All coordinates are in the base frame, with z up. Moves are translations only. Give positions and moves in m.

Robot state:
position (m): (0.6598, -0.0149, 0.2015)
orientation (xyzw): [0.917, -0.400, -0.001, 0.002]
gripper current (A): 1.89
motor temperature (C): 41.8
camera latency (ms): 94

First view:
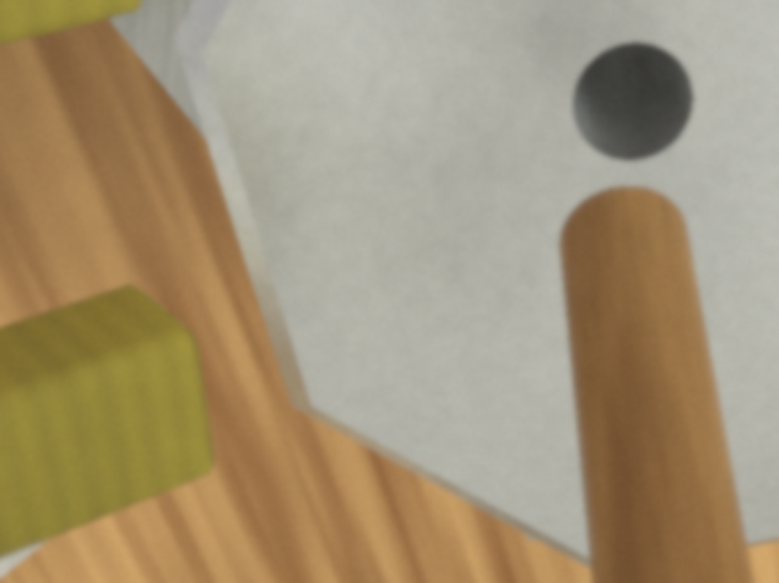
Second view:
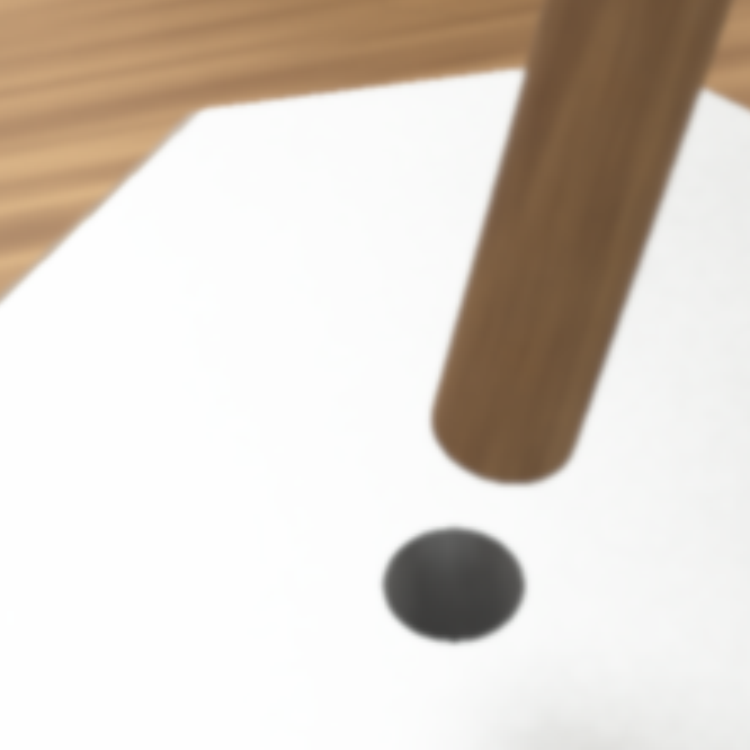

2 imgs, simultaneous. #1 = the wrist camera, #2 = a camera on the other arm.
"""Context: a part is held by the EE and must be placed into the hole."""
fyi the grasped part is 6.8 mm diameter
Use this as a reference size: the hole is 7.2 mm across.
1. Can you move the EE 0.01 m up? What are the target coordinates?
(0.6598, -0.0149, 0.2115)
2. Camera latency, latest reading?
94 ms
